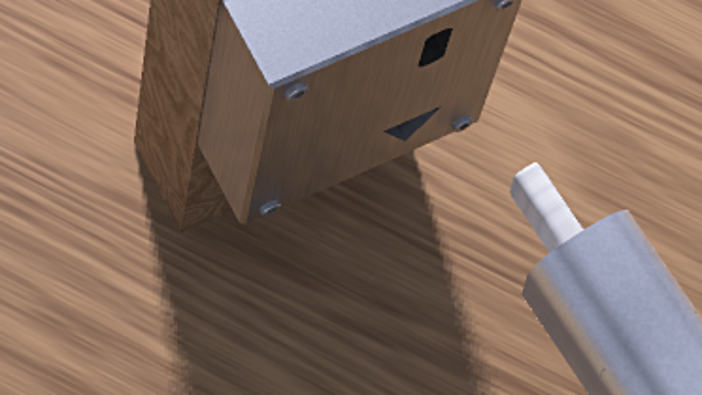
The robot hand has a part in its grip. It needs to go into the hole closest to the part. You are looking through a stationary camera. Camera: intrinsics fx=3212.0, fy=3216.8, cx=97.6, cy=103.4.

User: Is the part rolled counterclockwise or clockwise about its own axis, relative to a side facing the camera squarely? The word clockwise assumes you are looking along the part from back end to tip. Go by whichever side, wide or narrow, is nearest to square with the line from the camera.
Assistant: clockwise

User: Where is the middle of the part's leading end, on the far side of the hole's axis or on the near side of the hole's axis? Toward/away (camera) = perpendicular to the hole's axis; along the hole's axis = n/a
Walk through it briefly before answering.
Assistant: Tip at (523, 177), hole at (435, 47)
Gap along the axis ≈ 27.5 mm
Pushed straight in, it lands at (452, 53)
Its miss has a component of 13.9 px to the far side
Scale that way ≈ 1.69 px/mm
Offset = 13.9 / 1.69 = 8.2 mm
So: far side

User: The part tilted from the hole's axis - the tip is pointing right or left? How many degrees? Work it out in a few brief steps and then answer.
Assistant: Tip at (523, 177)
30 mm back along its center line: (614, 313)
If it were straight, that would be at (602, 317)
The difference has a component of 12.4 px right
At about 5.56 px/mm, that's 12.4 / 5.56 = 2.2 mm
Its back end leans asin(2.2 / 30) = 4° that way, so its tip points left
So: left, 4°

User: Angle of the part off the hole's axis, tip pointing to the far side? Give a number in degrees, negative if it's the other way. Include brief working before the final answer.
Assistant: If it were straight, the part would be seen about 74° from end-on
It's seen about 79° from end-on
Its back end leans 79 - 74 = 5° to the far side, so its tip points to the near side
So: -5

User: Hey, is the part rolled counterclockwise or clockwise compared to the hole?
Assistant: counterclockwise
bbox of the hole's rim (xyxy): [416, 25, 453, 69]
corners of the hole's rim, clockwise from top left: (426, 37), (453, 25), (443, 57), (416, 69)
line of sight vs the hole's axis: 72°
